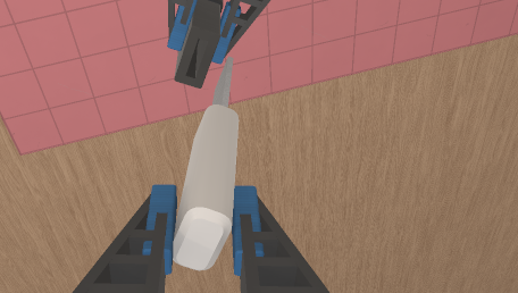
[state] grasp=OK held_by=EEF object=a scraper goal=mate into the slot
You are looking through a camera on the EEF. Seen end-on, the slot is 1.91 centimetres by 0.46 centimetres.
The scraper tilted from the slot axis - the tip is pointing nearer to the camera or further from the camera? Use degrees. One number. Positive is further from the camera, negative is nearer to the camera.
6
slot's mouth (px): (196, 58)
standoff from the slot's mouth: 1 mm
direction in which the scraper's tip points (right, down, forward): [0.09, -0.54, 0.84]
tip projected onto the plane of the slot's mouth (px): (224, 67)
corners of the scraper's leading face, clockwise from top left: (227, 58), (229, 59), (222, 77), (219, 76)
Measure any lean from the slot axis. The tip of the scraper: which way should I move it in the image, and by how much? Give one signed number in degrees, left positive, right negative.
4°
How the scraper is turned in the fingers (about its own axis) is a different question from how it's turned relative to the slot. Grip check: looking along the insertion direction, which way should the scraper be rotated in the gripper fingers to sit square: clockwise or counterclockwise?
Counterclockwise
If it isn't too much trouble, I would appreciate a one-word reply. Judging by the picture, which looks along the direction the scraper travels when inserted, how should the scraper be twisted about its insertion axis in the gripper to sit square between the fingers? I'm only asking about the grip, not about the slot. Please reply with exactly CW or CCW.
CCW
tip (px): (224, 67)
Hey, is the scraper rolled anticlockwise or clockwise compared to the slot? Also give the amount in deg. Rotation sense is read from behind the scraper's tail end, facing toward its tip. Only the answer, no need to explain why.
clockwise, 1 deg
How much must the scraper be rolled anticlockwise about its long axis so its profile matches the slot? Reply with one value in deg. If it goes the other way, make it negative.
1
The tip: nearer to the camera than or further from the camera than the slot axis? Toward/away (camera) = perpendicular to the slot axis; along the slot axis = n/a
further
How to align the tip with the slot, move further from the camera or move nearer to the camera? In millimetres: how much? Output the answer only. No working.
nearer, 4 mm
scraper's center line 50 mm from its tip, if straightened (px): (226, 126)
